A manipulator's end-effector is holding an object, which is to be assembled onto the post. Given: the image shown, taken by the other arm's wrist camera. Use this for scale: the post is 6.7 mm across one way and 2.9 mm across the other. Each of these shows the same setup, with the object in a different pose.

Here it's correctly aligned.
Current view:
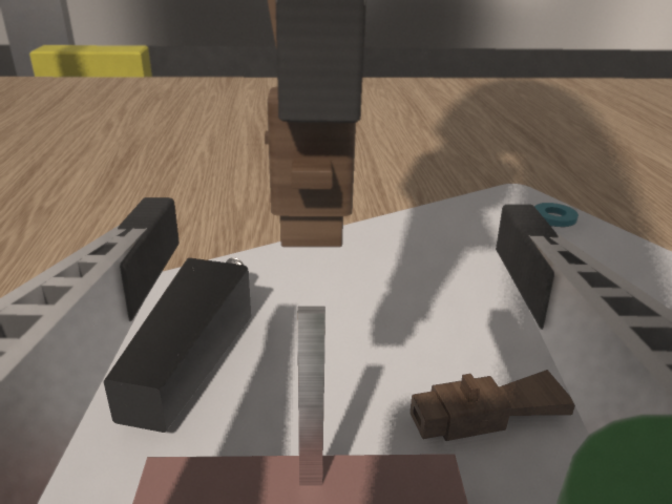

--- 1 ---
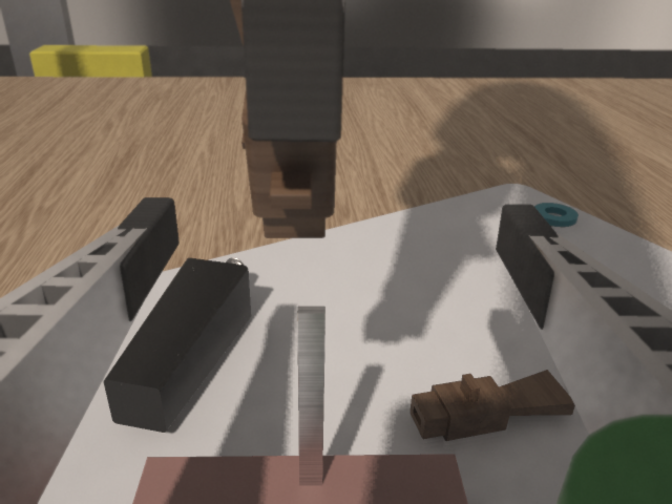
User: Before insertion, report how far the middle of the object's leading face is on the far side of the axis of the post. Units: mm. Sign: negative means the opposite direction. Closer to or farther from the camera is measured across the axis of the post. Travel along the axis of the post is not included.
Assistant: 2.3
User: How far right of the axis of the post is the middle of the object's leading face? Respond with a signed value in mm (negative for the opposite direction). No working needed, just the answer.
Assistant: -3.6
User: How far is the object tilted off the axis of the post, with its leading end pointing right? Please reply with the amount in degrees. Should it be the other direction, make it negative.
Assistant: 0.8
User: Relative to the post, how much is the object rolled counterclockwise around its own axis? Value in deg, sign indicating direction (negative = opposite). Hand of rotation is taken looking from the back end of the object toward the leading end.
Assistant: 0.0

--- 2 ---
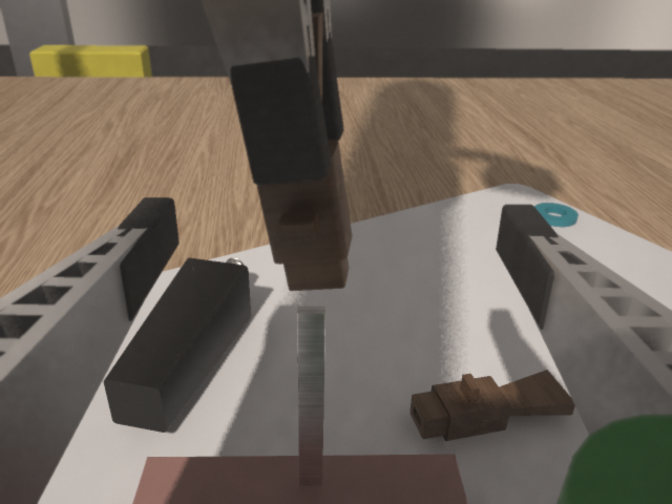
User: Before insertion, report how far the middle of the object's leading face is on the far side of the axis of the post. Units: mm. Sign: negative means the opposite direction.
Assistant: 1.9
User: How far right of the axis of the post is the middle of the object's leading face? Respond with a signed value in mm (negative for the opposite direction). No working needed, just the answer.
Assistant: 1.9
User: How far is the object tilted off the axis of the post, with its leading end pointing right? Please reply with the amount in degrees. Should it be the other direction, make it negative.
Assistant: 9.5
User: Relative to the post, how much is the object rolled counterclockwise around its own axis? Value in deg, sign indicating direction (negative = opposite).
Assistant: -9.2

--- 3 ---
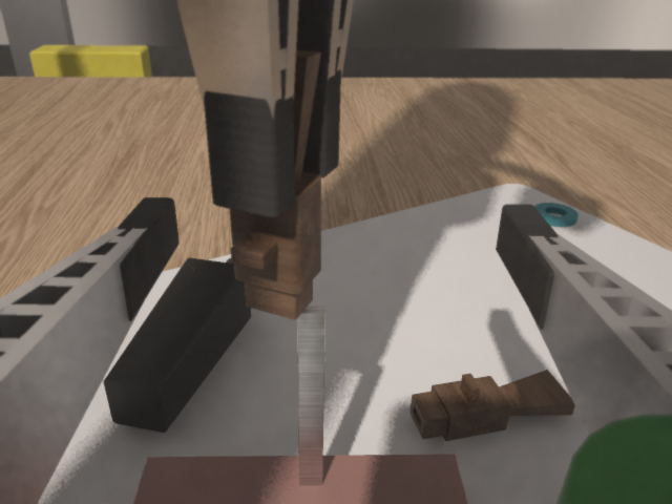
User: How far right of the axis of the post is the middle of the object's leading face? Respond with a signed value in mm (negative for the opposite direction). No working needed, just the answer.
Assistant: -7.4
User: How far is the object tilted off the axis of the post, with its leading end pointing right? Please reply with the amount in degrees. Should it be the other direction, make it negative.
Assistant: 0.6
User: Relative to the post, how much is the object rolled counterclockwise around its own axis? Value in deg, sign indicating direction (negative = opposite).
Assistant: -25.1
